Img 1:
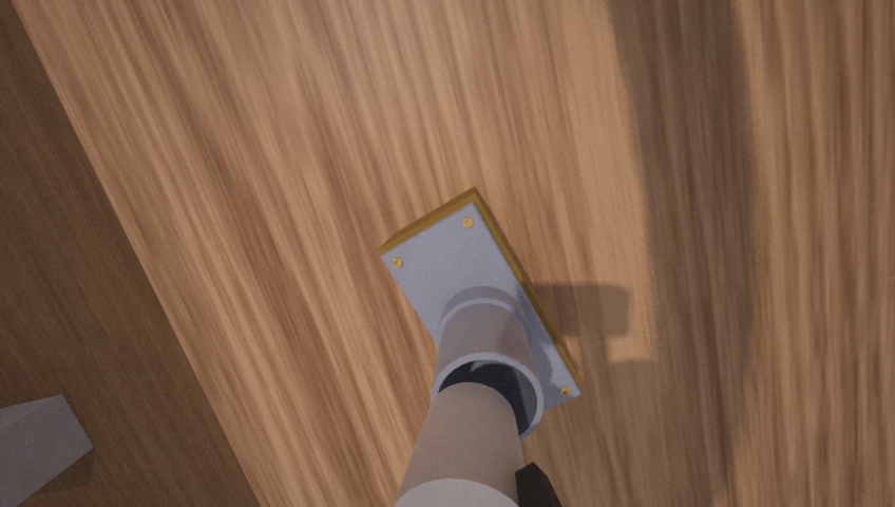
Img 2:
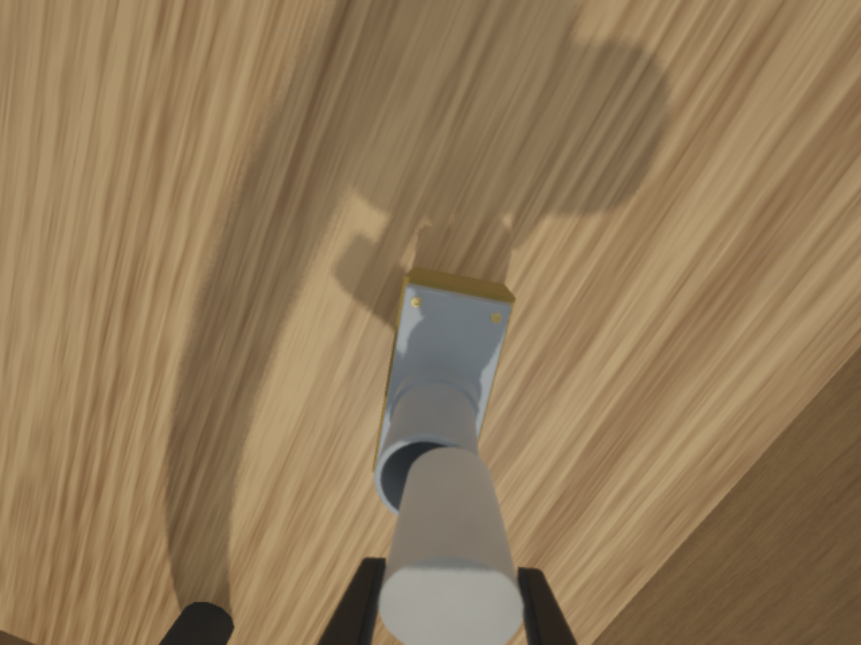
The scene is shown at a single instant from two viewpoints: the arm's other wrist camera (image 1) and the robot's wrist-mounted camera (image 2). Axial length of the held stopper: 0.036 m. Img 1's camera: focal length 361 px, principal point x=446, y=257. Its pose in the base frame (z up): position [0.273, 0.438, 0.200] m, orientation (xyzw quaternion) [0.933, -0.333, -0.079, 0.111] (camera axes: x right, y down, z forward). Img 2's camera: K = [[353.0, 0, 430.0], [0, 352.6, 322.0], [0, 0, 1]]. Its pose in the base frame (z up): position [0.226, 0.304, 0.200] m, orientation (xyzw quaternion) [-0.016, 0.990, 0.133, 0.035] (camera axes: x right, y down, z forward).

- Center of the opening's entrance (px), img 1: x=486, y=403
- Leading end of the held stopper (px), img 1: x=471, y=421
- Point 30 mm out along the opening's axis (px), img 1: x=491, y=494
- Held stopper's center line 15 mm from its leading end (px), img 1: x=467, y=460
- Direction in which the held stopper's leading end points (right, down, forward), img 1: [0.13, -0.24, 0.96]
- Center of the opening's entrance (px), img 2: x=427, y=483
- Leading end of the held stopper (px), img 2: x=449, y=482
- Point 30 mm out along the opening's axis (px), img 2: x=416, y=574
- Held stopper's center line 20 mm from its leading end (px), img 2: x=449, y=541
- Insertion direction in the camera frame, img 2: [0.07, -0.26, 0.96]
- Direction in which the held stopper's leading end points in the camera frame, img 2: [0.05, -0.31, 0.95]
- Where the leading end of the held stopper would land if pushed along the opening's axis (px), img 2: x=449, y=480
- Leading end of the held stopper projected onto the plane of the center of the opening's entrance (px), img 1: x=471, y=419

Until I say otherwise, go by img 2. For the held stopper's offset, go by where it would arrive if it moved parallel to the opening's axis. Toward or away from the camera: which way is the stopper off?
Toward the camera

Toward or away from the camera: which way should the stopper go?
Away from the camera

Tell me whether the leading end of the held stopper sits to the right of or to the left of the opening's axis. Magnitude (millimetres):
6.9 mm right

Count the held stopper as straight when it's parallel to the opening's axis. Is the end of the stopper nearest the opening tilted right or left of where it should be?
left

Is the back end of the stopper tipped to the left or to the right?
right

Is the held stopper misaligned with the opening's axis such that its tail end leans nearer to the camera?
No

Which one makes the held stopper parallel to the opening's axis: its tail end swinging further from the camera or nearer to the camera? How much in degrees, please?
3.0° nearer

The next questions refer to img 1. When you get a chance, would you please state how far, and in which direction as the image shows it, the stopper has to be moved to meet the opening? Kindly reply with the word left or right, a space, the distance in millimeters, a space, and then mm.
right 4.7 mm

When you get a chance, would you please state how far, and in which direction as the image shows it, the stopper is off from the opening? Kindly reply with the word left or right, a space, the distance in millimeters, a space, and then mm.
left 4.7 mm
